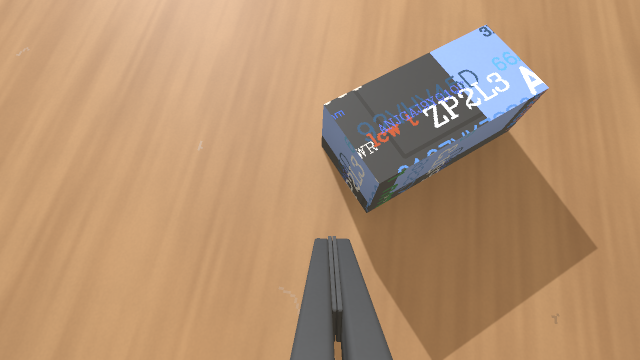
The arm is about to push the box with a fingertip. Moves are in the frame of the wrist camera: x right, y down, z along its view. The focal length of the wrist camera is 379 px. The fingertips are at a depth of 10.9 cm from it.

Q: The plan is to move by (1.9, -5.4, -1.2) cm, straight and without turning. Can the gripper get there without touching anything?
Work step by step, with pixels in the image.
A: Path of the gripper's tip: (331, 249) to (405, 48)
Height above the table: 0.8 cm to 4.0 cm
After 1.9 cm, a finger hits the box at (372, 176).
Answer: No

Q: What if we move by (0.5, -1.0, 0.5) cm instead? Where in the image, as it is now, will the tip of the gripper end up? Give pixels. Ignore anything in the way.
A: (348, 213)

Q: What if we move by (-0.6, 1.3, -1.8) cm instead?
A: (309, 317)

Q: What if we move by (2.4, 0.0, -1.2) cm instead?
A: (427, 257)
